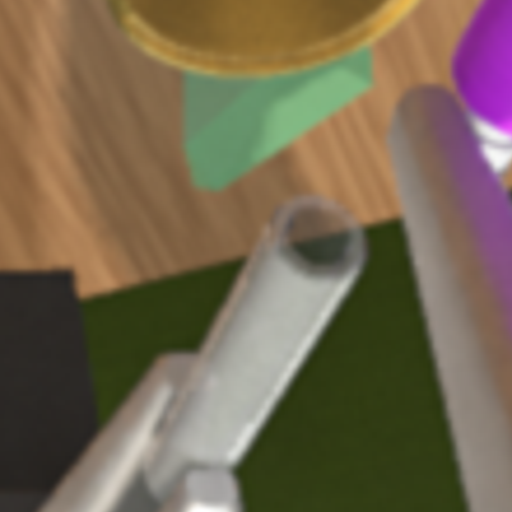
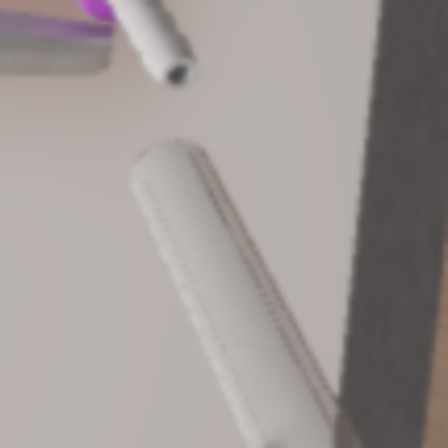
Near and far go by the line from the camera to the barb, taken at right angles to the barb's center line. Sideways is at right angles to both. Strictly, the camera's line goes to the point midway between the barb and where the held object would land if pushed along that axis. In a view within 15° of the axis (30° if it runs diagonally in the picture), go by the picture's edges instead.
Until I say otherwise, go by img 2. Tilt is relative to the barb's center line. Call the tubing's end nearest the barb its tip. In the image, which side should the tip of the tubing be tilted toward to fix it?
Left
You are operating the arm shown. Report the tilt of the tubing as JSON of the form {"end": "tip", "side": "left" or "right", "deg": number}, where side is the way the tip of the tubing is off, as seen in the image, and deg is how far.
{"end": "tip", "side": "right", "deg": 2}
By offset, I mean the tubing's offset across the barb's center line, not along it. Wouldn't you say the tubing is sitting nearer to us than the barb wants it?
No
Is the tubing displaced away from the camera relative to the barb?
Yes
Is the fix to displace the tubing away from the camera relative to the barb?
No
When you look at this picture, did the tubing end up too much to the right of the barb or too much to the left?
left
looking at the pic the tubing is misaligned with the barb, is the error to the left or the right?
to the left
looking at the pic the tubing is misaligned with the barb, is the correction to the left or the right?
to the right
